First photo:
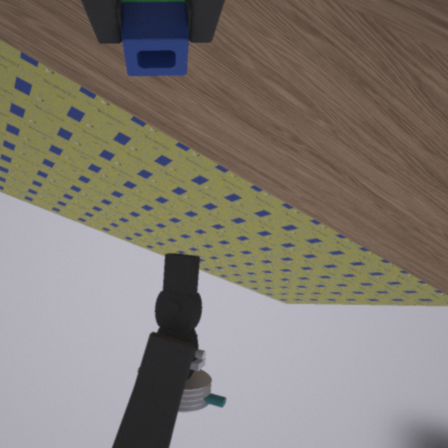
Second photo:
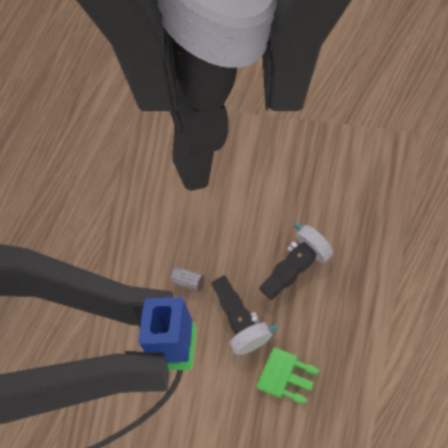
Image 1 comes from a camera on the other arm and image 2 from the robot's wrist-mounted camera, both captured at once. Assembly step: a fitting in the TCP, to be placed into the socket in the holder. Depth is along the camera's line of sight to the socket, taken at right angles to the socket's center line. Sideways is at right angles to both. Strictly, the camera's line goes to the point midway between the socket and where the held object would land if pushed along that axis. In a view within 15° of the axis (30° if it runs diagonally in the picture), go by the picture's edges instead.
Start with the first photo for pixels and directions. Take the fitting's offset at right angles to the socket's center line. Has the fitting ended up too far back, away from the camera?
Yes

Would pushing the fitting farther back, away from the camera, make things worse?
Yes

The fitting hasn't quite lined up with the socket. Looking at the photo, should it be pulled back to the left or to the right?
It should be pulled back to the left.

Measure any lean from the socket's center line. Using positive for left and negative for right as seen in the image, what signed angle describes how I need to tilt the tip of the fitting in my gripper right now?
7°

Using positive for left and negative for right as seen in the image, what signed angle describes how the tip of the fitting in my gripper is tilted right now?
-7°

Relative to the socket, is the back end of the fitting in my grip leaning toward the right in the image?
No

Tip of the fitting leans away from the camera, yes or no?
No

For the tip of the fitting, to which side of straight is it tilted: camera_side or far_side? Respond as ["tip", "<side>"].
["tip", "camera_side"]

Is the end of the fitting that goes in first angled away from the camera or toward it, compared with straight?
toward
